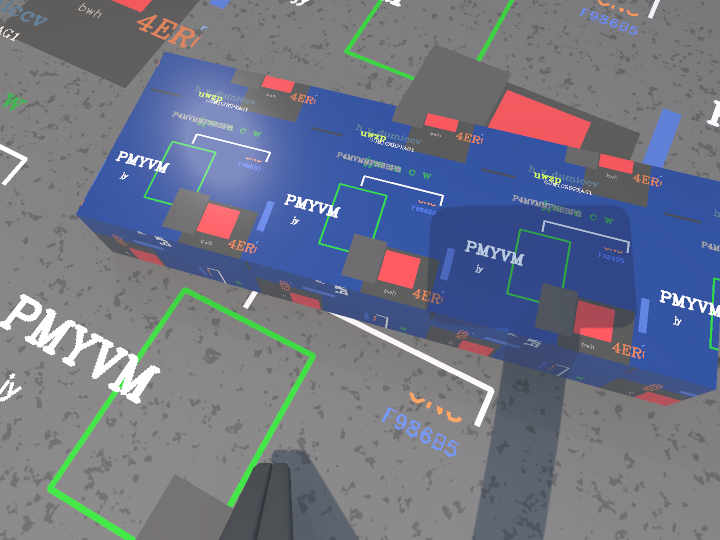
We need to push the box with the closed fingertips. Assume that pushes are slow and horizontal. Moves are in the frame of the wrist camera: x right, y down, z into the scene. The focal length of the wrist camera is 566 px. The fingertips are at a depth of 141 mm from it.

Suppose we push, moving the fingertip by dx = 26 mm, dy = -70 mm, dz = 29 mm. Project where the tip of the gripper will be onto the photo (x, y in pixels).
(374, 202)

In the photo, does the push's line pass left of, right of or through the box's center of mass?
Left of it

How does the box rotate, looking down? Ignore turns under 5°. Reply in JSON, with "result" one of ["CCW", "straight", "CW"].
{"result": "CW"}

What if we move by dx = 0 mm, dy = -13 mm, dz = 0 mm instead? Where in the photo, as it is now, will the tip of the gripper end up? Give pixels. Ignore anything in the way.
(273, 416)

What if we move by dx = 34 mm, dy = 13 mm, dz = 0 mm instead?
(410, 520)
